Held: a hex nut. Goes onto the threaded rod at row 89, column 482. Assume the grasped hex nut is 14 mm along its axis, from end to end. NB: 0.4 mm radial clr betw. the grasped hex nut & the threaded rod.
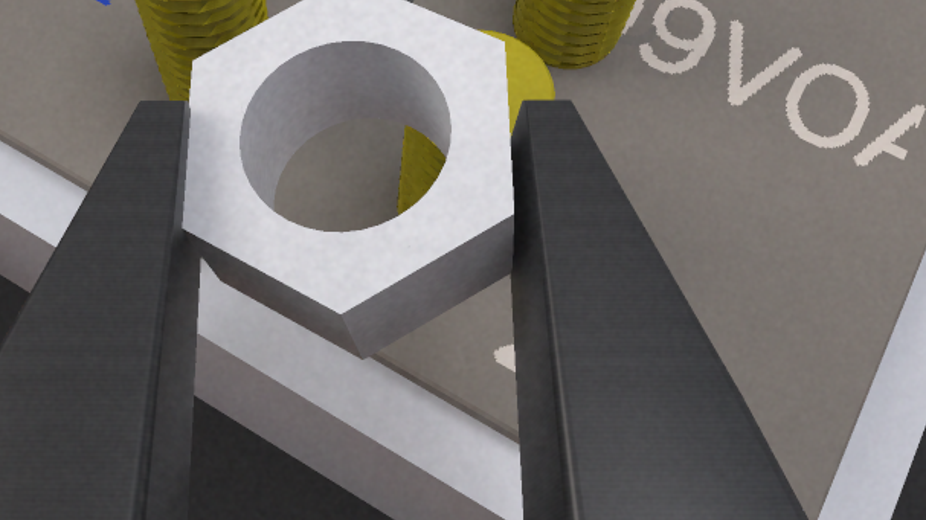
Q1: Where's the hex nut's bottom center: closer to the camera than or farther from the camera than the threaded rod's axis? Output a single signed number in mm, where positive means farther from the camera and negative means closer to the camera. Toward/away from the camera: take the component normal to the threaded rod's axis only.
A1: -18.4

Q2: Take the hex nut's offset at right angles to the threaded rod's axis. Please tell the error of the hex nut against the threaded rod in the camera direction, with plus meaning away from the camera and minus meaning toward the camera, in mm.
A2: -18.4 mm

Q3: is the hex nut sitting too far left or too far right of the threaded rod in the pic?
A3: too far left

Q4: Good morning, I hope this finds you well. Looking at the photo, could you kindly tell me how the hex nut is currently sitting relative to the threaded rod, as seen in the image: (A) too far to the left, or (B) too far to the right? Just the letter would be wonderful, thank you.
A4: A

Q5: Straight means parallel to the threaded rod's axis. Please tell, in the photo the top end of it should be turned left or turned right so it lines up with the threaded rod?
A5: right

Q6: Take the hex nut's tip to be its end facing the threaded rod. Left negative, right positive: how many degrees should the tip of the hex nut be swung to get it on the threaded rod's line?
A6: -7°
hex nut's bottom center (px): (364,200)
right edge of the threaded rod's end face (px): (551,99)
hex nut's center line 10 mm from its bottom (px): (350,152)
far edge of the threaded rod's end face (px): (489,31)
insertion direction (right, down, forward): [0.01, 0.40, 0.92]
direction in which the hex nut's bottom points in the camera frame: [0.14, 0.40, 0.90]
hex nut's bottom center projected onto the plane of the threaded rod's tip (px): (363,237)
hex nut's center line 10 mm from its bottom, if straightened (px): (365,152)
